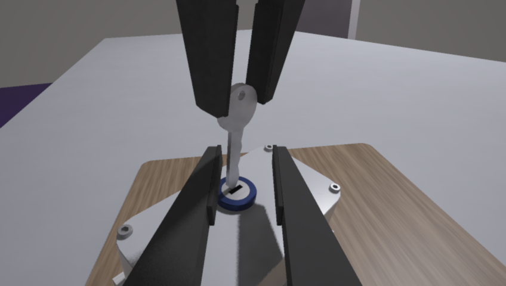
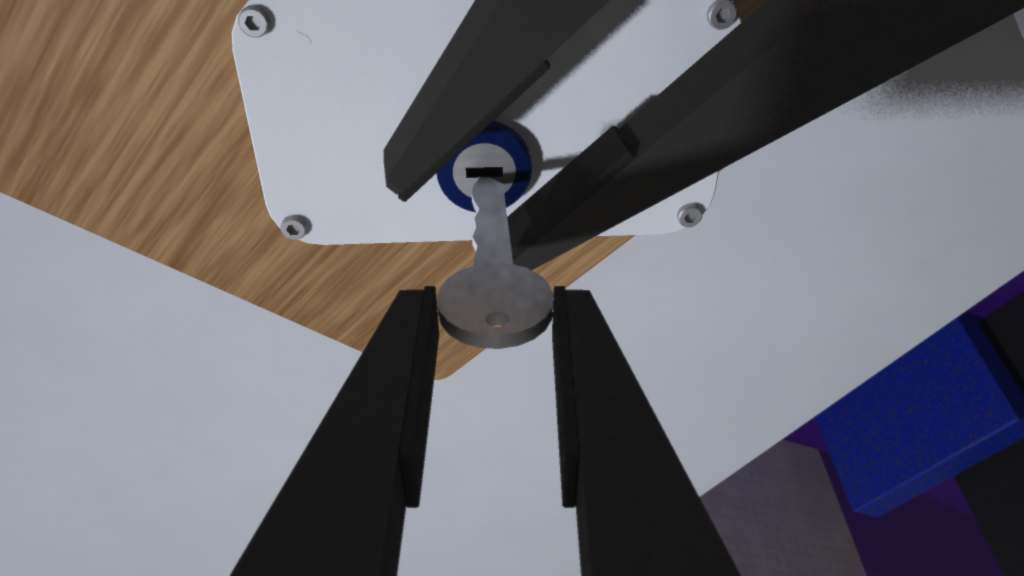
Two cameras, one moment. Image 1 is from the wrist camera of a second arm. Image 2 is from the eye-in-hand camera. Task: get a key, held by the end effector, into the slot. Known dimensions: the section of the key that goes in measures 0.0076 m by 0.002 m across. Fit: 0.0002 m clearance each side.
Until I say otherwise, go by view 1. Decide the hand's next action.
Shift the key 1.6 mm right and 1.4 mm closer to the camera. Then push it straight in.
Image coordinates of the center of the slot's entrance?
[235, 189]
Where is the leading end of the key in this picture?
[232, 186]
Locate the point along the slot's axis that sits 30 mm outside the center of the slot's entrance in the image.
[241, 138]
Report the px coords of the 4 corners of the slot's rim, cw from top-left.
[227, 192], [239, 184], [243, 187], [231, 194]
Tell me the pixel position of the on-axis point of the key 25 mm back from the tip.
[235, 144]
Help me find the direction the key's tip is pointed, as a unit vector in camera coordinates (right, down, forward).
[-0.09, 0.82, 0.56]
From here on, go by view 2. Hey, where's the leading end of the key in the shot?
[484, 181]
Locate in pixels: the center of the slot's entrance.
[484, 172]
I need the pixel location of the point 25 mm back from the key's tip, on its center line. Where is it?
[490, 246]
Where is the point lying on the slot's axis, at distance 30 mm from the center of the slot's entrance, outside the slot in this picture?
[489, 246]
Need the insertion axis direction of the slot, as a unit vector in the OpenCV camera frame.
[-0.06, -0.58, 0.81]
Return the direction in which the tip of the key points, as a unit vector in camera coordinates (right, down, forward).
[-0.07, -0.60, 0.79]
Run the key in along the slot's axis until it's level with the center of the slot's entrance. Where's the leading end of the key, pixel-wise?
[484, 181]
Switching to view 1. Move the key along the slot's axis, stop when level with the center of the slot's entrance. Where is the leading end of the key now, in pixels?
[232, 187]
